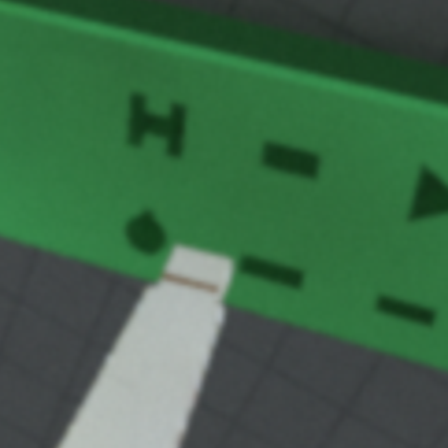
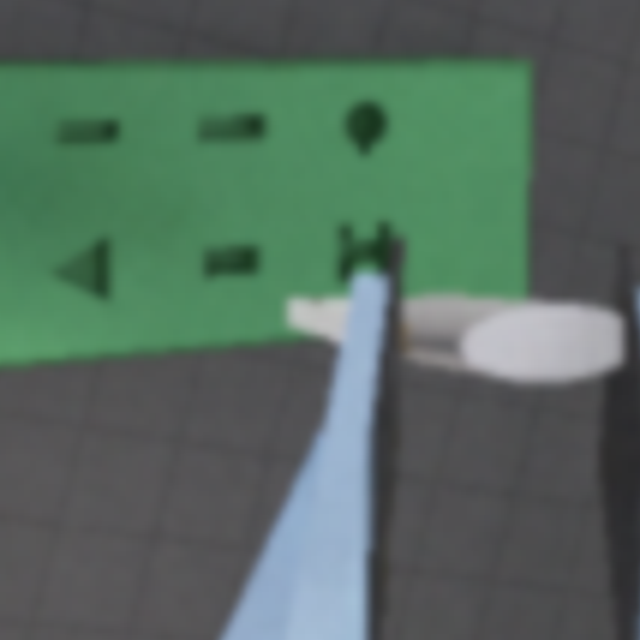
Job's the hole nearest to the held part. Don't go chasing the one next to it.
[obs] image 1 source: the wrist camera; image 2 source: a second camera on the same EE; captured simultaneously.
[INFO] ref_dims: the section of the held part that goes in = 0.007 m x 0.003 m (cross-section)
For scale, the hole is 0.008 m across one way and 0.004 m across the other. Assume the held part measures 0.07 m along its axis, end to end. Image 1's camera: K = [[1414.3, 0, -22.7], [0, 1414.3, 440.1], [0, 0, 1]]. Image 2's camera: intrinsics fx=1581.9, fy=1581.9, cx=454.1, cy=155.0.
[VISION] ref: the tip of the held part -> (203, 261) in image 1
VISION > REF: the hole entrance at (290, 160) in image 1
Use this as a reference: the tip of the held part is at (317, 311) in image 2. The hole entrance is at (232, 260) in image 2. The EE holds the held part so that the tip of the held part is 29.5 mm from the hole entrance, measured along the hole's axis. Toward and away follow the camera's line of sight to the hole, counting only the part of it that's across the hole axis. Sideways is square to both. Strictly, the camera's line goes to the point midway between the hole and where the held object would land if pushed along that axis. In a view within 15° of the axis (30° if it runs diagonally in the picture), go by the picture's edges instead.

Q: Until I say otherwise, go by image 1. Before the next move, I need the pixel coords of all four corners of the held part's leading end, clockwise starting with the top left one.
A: (176, 245), (232, 259), (230, 277), (174, 263)
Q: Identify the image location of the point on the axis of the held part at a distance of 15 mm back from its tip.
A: (165, 347)
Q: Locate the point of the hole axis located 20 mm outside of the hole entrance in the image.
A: (238, 233)
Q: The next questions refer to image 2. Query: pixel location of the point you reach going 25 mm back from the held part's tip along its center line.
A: (380, 319)
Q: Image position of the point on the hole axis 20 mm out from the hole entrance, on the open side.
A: (281, 287)
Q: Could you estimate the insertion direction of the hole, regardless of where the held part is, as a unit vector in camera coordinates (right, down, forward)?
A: [-0.43, -0.11, 0.89]
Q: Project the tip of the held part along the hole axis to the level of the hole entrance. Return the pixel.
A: (240, 269)
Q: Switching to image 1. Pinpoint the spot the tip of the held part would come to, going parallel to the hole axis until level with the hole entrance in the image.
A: (283, 150)
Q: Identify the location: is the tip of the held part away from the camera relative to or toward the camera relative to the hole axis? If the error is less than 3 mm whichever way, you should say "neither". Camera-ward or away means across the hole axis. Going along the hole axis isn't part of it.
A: neither
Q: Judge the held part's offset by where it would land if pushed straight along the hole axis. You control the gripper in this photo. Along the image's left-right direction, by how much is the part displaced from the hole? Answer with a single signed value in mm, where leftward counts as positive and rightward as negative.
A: +1.5 mm
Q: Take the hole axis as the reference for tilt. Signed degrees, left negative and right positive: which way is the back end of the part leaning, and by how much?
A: +8°
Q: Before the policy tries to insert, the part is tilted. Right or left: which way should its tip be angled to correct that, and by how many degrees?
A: Right, 8 degrees
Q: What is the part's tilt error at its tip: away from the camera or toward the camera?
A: The tip is off by 7° toward the camera.
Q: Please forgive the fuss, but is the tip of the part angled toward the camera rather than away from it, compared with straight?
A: Yes
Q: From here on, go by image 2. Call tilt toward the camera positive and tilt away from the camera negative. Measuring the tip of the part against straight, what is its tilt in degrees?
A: -9°
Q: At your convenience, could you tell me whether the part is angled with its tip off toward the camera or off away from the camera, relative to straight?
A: Away
